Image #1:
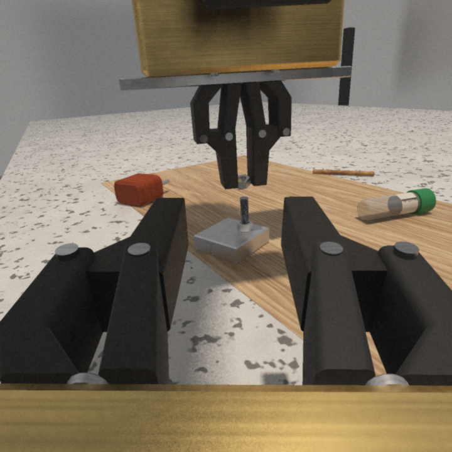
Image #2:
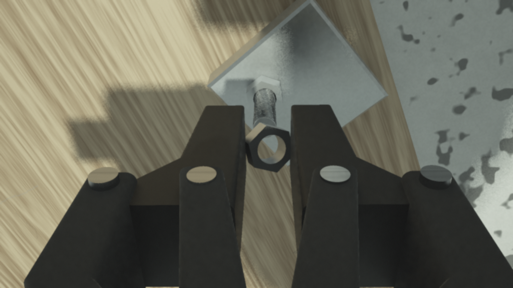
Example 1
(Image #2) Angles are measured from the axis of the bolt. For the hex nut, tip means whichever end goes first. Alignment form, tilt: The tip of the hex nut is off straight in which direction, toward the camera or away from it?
The tip is off straight by 17° away from the camera.

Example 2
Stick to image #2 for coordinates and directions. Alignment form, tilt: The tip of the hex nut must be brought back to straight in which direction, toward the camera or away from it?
The tip must be brought back 17° toward the camera.

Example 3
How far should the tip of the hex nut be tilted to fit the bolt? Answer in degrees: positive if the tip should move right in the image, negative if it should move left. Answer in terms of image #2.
+18°

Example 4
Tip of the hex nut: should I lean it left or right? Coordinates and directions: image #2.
Right.
